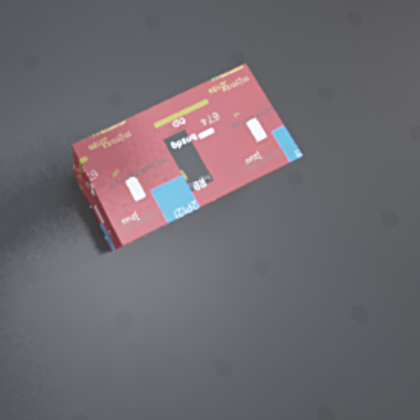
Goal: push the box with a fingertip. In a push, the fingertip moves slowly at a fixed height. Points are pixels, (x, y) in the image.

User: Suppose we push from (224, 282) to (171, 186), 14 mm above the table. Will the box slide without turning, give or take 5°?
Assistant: Yes.
